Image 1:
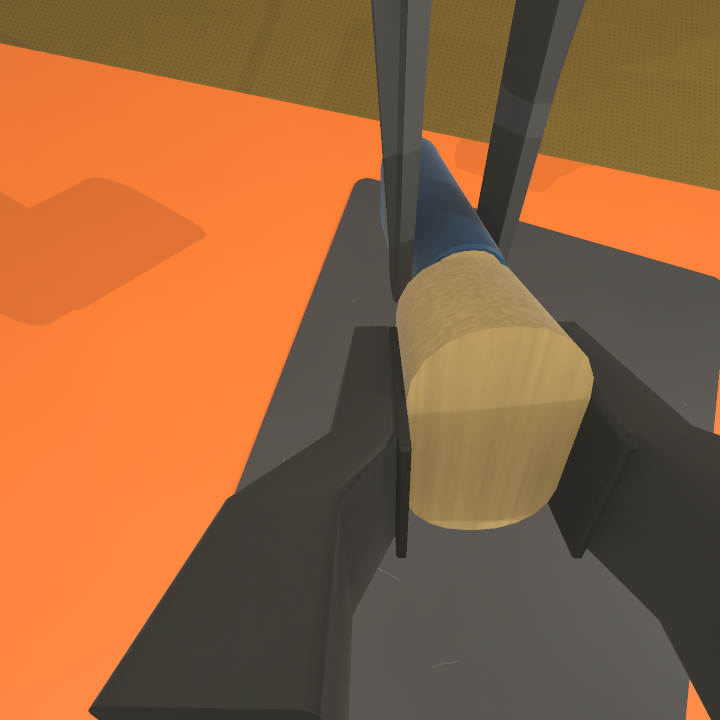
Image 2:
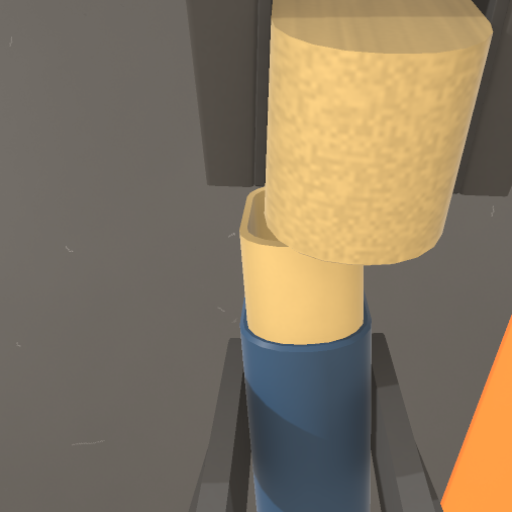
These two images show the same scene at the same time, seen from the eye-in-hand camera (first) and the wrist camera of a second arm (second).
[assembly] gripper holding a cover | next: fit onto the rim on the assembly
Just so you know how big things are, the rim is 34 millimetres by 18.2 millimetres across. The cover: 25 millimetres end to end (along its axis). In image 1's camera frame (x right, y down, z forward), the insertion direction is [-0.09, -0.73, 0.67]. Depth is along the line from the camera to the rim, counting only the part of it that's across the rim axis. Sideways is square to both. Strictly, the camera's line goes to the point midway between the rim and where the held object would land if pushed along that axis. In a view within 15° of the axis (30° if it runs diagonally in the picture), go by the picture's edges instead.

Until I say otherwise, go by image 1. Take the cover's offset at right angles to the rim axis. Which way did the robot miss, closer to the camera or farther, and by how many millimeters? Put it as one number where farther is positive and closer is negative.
-9 mm

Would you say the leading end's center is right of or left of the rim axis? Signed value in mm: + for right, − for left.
-4

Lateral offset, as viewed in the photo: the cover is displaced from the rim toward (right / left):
Left

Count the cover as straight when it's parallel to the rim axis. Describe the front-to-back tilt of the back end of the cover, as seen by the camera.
Leaning toward the camera

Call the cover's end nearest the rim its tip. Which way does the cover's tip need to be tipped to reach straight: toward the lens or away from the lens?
Toward the lens, by 16°.

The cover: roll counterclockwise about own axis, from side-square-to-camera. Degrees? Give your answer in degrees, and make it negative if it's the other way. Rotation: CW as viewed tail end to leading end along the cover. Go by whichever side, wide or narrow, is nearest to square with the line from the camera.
-21
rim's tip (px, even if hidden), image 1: (474, 355)
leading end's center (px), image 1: (454, 354)
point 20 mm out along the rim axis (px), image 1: (506, 433)
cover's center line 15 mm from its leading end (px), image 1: (471, 402)
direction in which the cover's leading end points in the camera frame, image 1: [0.02, -0.55, 0.84]
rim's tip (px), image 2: (300, 208)
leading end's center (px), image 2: (347, 185)
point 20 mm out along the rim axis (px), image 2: (294, 77)
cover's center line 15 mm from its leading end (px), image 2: (360, 83)
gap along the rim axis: 5 mm
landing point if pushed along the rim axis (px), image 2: (347, 220)
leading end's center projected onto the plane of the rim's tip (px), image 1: (448, 335)

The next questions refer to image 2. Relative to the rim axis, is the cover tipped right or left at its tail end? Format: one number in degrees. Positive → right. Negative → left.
6
